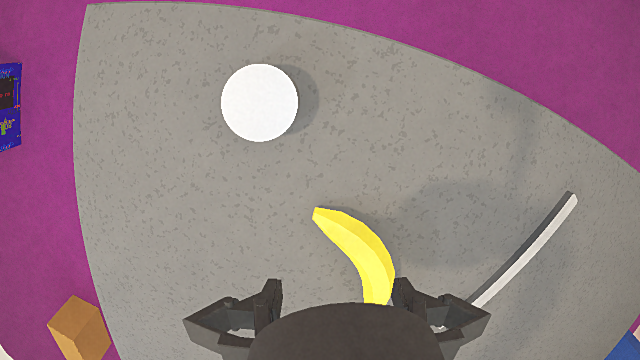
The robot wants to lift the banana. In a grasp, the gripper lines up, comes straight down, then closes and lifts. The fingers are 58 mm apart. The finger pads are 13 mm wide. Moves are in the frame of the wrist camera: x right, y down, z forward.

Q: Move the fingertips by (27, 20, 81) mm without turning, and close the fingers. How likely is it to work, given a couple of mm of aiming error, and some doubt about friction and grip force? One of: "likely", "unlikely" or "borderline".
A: likely

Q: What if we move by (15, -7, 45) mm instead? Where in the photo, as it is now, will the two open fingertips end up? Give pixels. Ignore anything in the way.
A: (313, 253) and (398, 252)
